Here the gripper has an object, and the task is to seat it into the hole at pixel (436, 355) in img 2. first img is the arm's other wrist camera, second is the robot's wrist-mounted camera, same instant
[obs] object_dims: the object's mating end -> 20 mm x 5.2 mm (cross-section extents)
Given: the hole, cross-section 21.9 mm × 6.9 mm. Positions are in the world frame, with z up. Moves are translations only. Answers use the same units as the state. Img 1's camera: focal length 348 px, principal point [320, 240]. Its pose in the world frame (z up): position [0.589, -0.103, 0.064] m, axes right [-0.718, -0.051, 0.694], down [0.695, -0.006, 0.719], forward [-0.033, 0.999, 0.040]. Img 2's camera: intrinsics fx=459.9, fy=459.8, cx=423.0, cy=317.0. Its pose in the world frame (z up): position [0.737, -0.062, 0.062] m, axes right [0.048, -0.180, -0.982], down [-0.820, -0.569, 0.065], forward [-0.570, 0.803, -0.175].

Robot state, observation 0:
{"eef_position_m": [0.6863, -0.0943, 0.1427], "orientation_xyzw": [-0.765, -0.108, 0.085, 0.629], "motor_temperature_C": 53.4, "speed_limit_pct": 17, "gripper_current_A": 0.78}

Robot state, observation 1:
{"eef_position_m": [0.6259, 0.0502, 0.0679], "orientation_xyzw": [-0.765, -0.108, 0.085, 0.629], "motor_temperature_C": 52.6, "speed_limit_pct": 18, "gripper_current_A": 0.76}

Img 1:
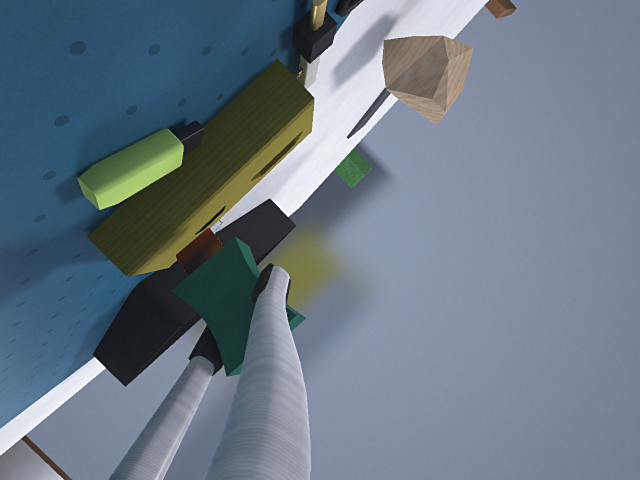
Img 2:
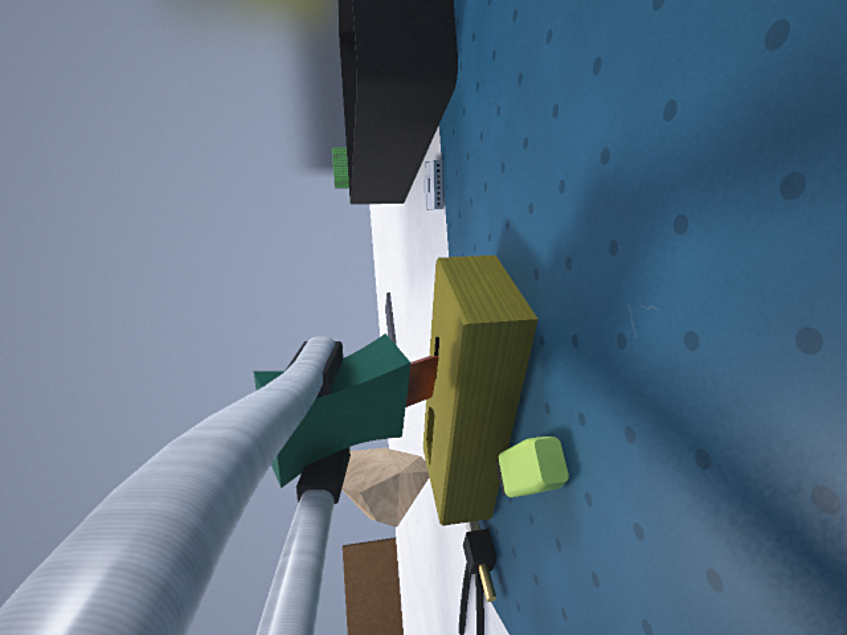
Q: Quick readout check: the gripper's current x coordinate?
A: 0.6259 m
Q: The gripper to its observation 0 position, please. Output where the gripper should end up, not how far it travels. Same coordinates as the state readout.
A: [0.6863, -0.0943, 0.1427]
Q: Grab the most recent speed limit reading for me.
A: 18%
